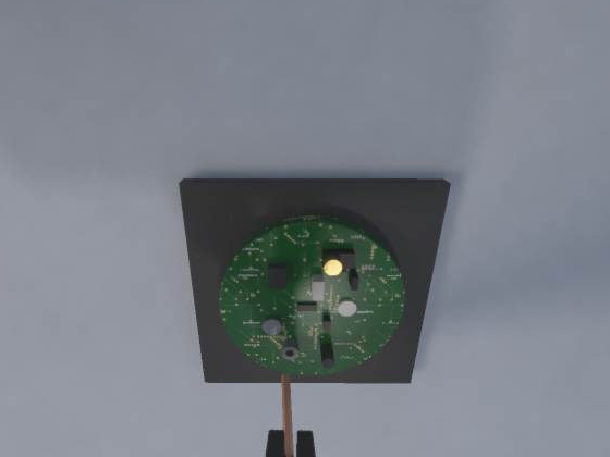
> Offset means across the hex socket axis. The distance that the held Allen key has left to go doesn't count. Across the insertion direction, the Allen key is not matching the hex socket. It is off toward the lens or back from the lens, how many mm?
Back from the lens, 4.0 mm.
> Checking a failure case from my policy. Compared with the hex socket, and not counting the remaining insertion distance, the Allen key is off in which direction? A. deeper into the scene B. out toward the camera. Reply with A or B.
A
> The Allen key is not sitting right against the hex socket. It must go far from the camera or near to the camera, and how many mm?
Near to the camera, by 4.0 mm.
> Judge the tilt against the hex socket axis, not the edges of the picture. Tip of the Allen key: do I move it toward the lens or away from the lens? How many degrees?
Away from the lens, 9.1°
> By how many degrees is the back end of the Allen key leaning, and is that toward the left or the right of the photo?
2.2°, toward the right.
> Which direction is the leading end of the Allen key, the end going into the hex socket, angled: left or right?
left
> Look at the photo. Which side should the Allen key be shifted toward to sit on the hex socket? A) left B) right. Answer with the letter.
B
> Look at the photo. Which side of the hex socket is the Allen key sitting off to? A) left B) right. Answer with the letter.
A
